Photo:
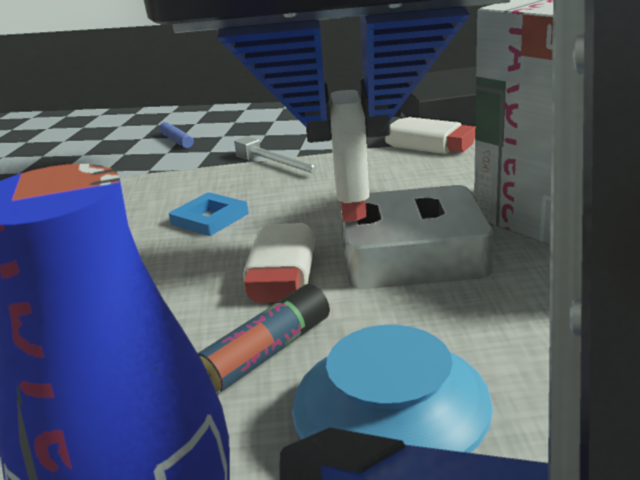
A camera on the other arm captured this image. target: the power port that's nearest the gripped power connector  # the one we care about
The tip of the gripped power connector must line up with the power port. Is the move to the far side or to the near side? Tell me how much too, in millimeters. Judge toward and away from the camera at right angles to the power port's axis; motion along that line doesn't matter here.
2 mm to the far side
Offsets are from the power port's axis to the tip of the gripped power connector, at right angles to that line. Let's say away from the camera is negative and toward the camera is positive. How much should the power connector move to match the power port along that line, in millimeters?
-2 mm
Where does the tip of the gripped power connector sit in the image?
[353, 211]
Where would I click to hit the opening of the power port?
[367, 213]
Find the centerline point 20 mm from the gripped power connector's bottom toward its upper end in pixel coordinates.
[349, 164]
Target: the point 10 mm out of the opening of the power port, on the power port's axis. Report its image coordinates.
[366, 190]
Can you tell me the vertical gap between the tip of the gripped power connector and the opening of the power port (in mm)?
2
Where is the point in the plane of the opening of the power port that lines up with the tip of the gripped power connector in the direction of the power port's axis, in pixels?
[353, 216]
